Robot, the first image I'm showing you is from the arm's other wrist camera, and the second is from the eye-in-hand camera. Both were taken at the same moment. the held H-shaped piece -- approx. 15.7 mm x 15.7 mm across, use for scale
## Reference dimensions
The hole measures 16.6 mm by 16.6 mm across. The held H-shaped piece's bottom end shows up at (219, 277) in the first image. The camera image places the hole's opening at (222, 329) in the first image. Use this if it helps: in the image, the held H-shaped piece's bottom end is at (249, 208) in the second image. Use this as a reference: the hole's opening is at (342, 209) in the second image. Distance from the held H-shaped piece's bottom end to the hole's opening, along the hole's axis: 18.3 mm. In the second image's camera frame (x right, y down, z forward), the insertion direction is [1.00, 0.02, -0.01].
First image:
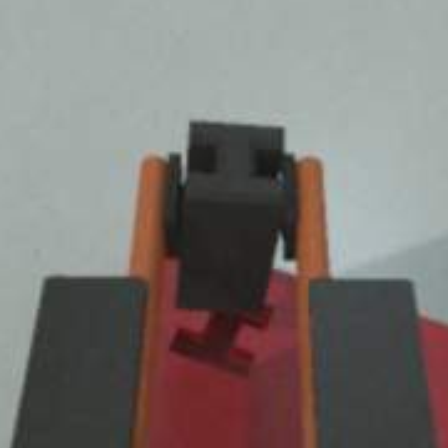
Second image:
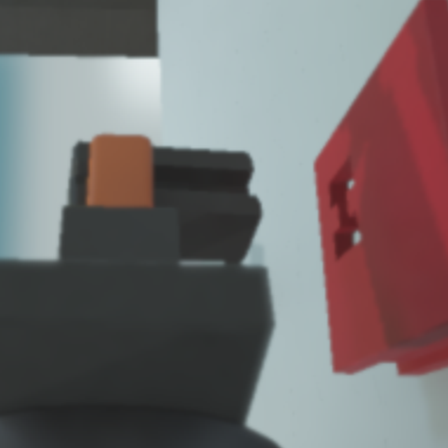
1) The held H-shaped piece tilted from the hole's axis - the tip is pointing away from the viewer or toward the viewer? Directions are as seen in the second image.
Away

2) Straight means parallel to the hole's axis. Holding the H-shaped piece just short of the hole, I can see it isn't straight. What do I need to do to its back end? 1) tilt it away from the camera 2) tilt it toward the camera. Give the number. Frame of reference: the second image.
1

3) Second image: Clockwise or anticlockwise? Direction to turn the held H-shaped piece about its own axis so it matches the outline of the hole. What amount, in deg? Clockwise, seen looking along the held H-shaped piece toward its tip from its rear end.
21° clockwise

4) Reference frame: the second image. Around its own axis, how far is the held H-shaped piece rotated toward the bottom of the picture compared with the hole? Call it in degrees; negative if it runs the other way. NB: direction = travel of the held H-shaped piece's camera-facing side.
-21

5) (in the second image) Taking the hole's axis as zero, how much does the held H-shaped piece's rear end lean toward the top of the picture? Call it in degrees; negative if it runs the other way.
2
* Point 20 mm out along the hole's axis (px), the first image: (219, 271)
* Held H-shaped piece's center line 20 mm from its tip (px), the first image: (228, 214)
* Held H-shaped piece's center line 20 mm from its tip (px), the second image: (149, 202)
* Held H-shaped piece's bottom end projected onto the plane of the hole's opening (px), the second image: (342, 210)
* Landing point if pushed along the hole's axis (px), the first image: (221, 329)
